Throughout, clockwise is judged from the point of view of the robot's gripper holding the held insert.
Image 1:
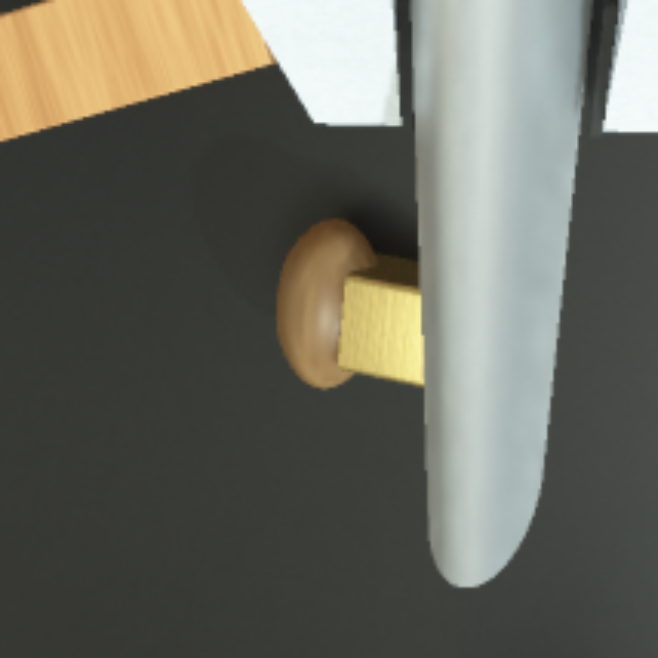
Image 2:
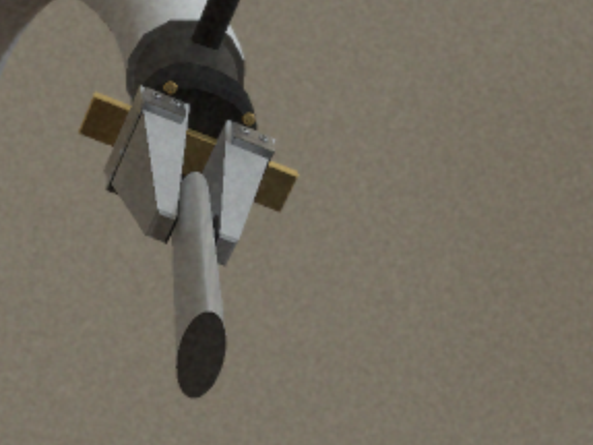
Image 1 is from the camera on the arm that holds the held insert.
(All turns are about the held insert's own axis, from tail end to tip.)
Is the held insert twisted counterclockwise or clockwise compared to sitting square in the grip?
Clockwise
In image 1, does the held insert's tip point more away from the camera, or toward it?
Away
